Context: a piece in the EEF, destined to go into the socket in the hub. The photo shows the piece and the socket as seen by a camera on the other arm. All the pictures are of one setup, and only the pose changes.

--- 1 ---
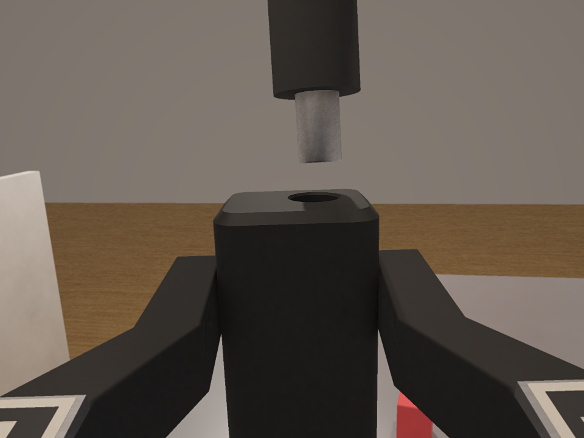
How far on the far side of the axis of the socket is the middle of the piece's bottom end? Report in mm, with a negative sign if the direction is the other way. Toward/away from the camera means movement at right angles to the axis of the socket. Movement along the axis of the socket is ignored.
10

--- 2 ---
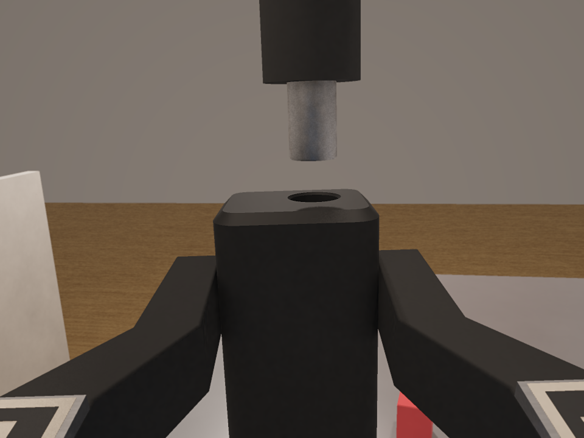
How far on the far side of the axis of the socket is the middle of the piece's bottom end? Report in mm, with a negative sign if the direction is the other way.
0
